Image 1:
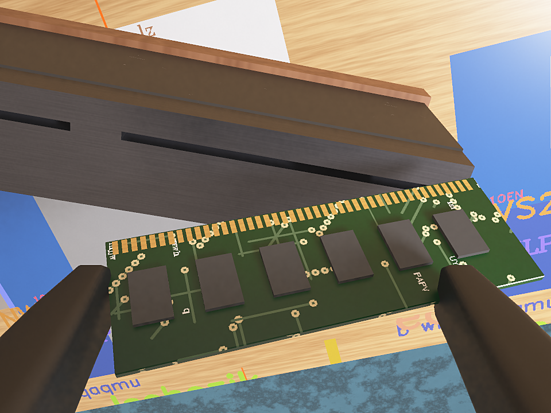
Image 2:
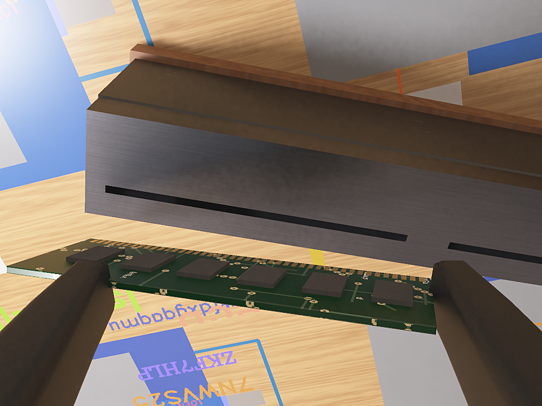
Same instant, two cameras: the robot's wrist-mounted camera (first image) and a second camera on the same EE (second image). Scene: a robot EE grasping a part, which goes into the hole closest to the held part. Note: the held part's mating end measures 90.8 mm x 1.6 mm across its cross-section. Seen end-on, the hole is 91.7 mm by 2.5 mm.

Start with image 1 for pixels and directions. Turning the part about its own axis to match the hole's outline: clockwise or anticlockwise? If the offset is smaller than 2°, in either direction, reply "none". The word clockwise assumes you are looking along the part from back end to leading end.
clockwise
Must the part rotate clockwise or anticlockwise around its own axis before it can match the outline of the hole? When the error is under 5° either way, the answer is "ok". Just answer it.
clockwise
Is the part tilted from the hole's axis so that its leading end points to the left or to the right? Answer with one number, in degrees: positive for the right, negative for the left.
-14
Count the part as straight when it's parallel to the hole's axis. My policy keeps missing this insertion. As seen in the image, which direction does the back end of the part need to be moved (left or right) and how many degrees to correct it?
Left, 14 degrees
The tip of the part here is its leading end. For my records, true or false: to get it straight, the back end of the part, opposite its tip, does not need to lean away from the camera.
True
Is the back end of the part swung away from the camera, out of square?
Yes
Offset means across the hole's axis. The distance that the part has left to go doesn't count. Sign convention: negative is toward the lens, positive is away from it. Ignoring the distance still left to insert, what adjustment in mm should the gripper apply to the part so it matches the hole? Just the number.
-1.0
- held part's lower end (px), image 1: (303, 209)
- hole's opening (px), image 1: (287, 164)
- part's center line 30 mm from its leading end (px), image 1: (347, 318)
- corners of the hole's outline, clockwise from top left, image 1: (126, 132), (440, 187), (437, 195), (126, 140)
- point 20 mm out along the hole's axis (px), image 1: (288, 197)
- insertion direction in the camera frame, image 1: [0.00, -0.48, 0.88]
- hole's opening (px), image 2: (260, 214)
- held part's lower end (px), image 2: (245, 259)
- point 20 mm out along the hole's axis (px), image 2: (258, 251)
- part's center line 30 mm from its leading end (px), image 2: (198, 295)
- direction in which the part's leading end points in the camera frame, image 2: [0.26, -0.13, 0.96]
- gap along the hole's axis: 24.4 mm
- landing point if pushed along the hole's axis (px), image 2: (249, 212)
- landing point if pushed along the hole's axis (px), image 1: (298, 167)
